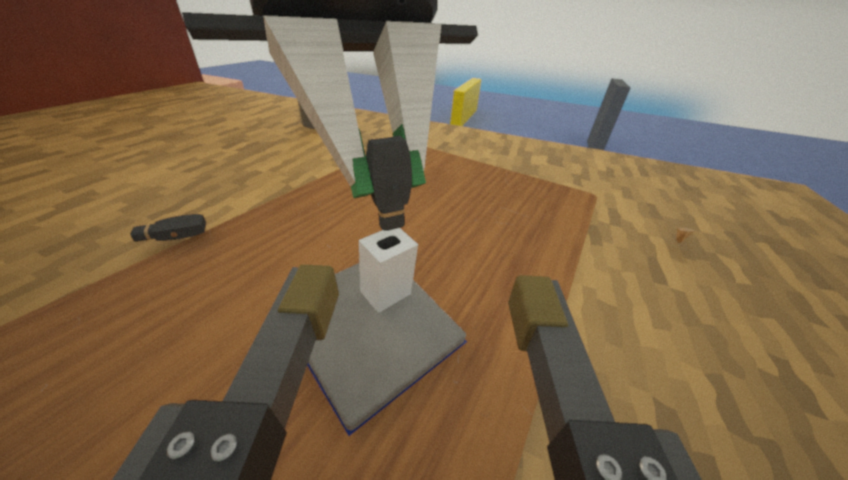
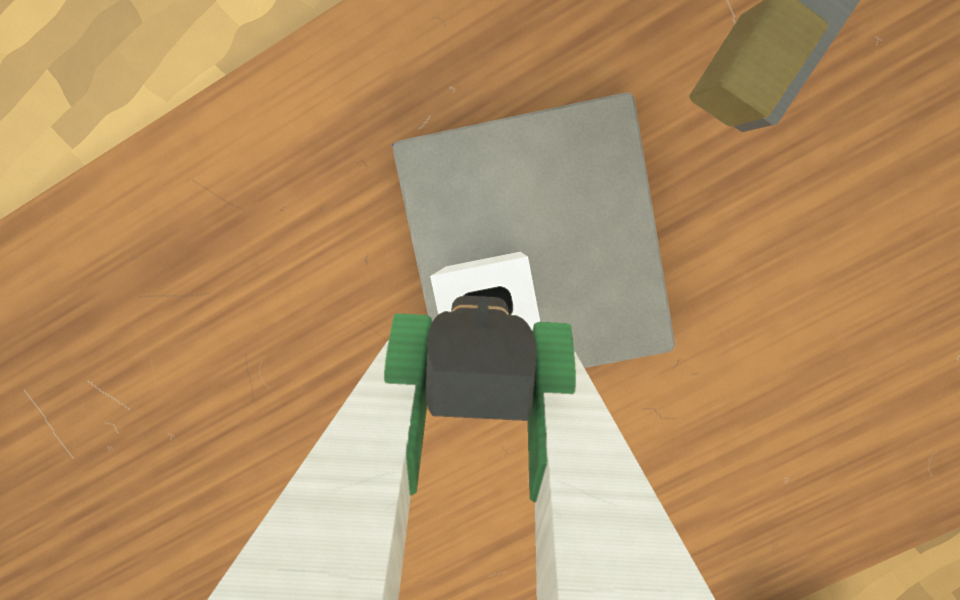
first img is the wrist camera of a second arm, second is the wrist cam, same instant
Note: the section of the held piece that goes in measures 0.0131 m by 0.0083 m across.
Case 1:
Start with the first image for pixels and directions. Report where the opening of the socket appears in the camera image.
[388, 242]
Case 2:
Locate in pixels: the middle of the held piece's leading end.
[392, 225]
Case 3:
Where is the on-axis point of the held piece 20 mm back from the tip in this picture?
[390, 190]
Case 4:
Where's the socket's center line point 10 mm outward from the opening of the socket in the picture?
[389, 228]
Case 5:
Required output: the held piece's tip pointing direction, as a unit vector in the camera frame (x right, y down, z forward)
[-0.01, 0.83, 0.56]
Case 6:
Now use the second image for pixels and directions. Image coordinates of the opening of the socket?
[486, 305]
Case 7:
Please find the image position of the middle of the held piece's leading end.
[479, 312]
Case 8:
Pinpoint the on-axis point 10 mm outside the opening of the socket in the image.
[486, 310]
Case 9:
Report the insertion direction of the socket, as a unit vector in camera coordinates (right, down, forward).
[0.03, -0.12, 0.99]
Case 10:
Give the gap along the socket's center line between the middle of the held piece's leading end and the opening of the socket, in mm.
11
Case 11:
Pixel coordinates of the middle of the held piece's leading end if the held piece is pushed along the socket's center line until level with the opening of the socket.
[480, 306]
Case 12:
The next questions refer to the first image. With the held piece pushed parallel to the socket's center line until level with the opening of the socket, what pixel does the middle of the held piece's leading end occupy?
[391, 241]
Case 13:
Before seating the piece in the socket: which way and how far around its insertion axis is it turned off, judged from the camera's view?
clockwise 15°
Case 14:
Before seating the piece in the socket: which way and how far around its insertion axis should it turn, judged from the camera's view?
counterclockwise 15°
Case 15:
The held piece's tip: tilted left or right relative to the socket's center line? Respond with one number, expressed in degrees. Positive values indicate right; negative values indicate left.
+6
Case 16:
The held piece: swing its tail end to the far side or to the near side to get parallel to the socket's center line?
near side
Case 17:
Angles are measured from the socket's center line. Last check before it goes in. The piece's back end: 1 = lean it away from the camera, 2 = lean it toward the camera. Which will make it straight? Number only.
2
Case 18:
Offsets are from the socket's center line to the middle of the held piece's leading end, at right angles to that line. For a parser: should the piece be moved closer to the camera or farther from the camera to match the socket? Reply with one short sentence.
It should be moved closer to the camera.
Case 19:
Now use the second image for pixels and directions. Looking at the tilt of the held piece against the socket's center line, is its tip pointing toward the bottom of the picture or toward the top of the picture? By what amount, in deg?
9 degrees up
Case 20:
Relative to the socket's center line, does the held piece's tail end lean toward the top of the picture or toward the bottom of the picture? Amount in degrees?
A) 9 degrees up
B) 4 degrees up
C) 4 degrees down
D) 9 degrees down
D
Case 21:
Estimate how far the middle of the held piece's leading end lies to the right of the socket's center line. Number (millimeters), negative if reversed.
-2
